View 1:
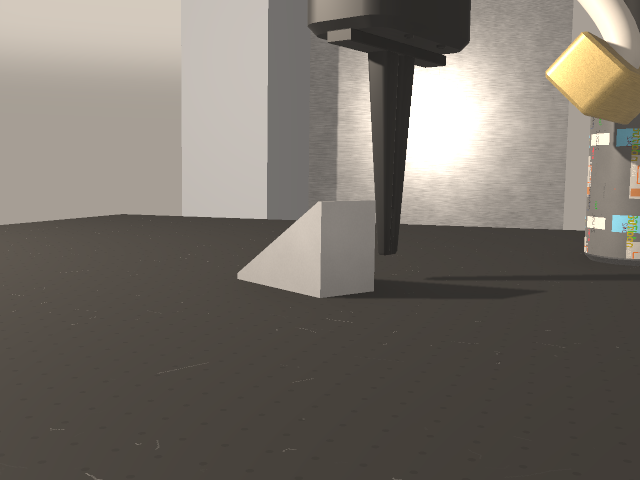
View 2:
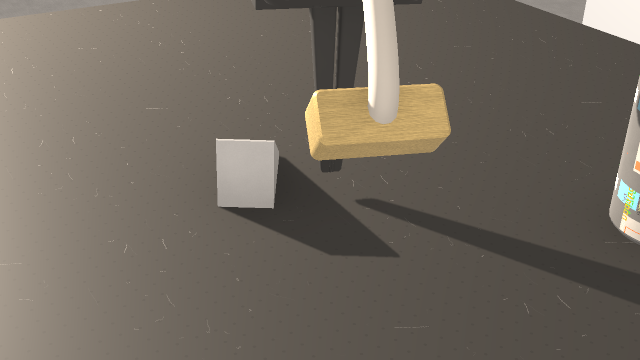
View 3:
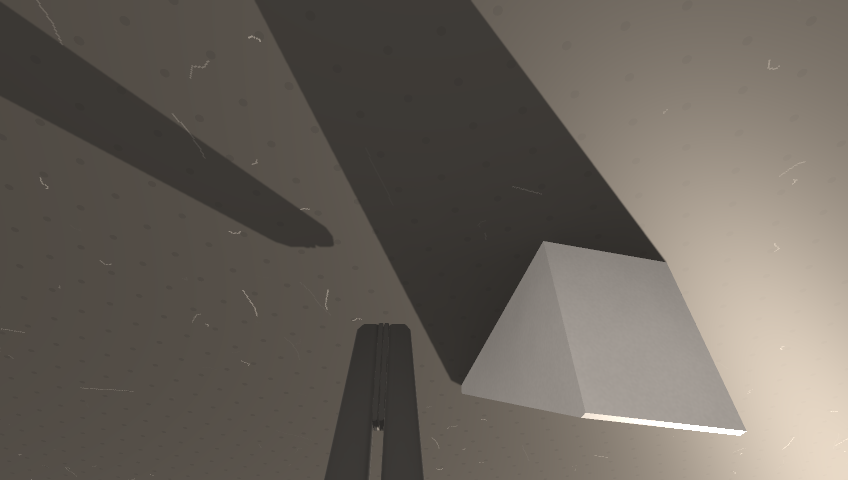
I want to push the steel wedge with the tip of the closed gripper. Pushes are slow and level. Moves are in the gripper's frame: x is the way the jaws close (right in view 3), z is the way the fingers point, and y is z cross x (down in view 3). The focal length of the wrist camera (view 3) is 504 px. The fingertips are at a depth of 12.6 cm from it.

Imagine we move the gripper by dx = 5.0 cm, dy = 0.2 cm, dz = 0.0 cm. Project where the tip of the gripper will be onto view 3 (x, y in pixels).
[582, 333]

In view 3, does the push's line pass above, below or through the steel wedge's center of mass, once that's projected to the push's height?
Above it

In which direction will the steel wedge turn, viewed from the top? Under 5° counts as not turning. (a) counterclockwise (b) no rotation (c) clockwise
c
